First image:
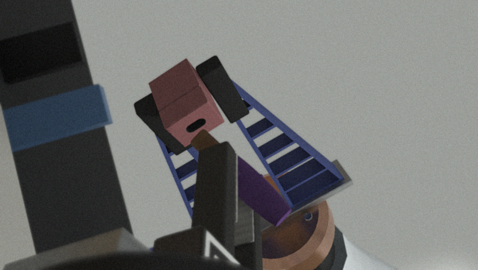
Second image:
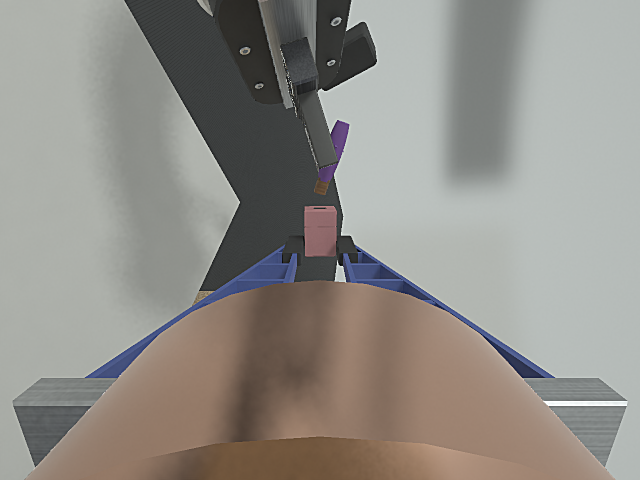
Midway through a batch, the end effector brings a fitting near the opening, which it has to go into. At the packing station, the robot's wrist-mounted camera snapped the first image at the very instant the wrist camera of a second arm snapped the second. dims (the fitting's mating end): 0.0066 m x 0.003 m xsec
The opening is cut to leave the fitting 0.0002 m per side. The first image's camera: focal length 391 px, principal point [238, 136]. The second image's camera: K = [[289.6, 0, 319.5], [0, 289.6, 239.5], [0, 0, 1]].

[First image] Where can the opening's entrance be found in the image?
[195, 125]
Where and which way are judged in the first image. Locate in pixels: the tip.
[197, 136]
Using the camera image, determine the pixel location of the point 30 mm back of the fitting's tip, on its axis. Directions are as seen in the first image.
[263, 198]
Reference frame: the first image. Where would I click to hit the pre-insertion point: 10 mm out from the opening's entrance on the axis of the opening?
[205, 146]
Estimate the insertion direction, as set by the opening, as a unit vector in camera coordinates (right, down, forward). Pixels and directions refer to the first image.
[-0.36, -0.69, 0.63]
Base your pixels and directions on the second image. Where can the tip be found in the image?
[319, 193]
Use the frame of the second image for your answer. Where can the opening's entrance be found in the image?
[319, 208]
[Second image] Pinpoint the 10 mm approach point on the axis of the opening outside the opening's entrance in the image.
[319, 189]
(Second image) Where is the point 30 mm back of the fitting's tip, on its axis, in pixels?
[337, 138]
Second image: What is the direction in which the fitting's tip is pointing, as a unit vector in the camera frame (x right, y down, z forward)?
[-0.31, 0.83, 0.47]
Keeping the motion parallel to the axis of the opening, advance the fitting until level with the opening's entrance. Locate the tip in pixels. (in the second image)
[319, 207]
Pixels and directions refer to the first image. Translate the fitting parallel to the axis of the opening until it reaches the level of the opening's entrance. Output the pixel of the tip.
[190, 120]
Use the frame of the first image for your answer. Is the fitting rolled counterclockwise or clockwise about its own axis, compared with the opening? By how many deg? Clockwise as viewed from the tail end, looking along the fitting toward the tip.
0.0°
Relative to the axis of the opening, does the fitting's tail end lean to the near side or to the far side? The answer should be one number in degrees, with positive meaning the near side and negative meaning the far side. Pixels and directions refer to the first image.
-8.7
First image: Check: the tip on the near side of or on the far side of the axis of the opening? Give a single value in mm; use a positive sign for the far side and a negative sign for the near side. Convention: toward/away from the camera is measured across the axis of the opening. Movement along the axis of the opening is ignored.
-3.1
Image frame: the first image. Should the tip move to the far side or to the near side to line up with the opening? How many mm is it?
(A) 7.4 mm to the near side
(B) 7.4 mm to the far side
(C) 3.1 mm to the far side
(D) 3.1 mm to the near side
C
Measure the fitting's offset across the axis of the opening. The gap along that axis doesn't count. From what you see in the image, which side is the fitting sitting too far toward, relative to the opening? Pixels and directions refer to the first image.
The left
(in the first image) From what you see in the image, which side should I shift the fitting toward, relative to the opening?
The right
